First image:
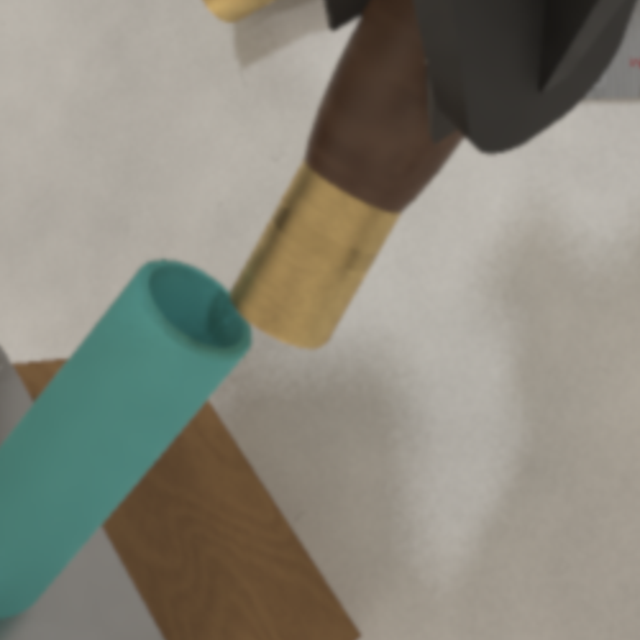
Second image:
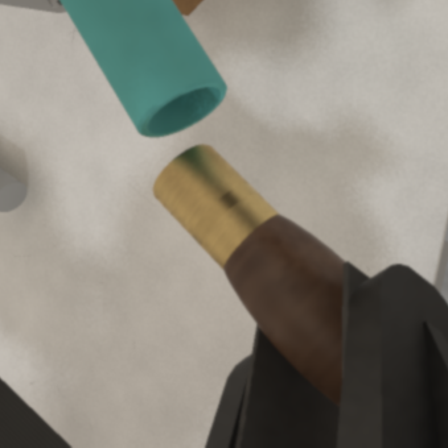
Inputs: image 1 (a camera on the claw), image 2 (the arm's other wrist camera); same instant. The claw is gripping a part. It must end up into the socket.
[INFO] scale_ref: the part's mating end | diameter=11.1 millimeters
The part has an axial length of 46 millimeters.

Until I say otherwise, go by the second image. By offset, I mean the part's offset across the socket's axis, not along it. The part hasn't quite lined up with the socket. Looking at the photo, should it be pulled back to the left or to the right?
It should be pulled back to the right.
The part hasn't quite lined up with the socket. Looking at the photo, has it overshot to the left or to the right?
It has overshot to the left.
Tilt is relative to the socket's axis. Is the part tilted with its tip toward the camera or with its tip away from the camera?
It's tilted 6° with its tip away from the camera.
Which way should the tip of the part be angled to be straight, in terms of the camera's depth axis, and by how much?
Toward the camera, 6°
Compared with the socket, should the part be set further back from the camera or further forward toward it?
Further forward
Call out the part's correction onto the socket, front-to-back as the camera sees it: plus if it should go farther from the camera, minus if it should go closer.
-6 mm
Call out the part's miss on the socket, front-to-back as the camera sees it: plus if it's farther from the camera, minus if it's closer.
+6 mm
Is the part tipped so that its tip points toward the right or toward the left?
Its tip points toward the left.
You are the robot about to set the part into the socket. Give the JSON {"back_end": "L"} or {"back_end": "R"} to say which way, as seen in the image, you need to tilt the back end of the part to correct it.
{"back_end": "L"}
